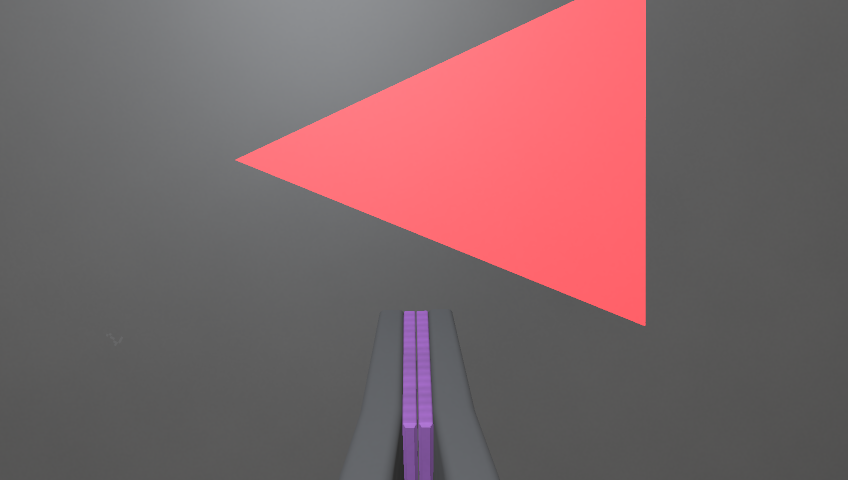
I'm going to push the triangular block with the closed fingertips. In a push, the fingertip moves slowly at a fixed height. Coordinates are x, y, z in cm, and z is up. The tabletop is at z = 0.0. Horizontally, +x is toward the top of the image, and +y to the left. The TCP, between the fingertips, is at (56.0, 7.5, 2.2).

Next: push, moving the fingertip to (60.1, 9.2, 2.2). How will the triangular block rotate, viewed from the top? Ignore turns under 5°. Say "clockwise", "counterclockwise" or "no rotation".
clockwise

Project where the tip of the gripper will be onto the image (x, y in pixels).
(331, 147)

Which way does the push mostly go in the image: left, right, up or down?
up

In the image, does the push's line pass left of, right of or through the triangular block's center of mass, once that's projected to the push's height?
Left of it
